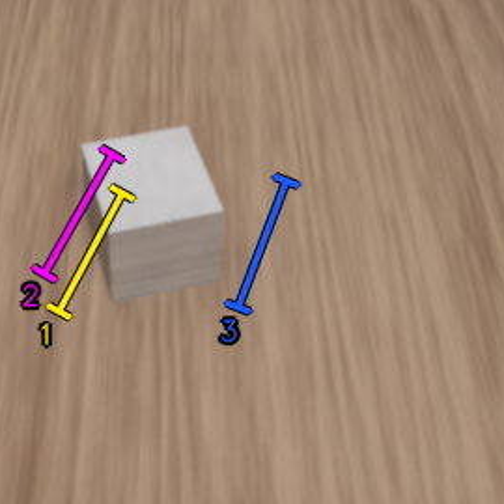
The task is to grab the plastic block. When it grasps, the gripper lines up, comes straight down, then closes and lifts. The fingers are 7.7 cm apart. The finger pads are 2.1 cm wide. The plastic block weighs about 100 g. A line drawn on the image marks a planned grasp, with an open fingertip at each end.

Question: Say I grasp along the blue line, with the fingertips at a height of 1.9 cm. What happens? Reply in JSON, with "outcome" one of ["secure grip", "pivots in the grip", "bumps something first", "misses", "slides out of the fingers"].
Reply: {"outcome": "misses"}
